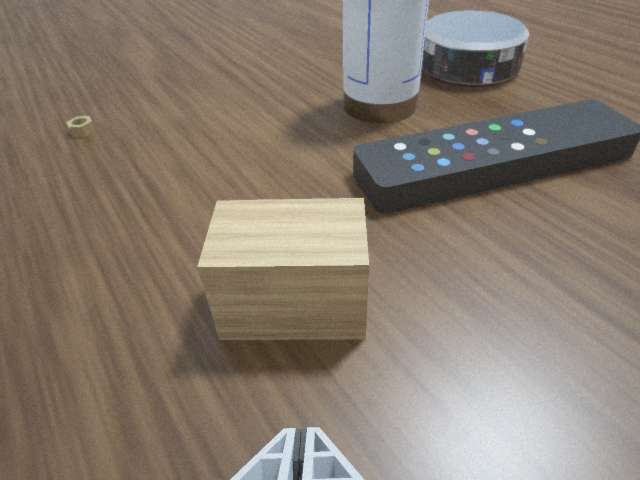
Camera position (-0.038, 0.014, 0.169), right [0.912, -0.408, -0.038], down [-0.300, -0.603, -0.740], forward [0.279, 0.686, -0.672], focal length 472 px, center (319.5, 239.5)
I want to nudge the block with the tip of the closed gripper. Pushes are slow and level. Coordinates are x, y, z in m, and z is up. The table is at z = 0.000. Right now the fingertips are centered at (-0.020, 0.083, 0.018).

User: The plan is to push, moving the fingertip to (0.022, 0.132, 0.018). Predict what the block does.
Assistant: It slides, and turns counterclockwise by about 15° (seen from above).

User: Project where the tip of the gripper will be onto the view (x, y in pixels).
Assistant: (349, 292)

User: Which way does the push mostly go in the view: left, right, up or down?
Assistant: up

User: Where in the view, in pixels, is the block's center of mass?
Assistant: (291, 269)

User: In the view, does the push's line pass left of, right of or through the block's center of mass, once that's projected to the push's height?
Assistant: Right of it
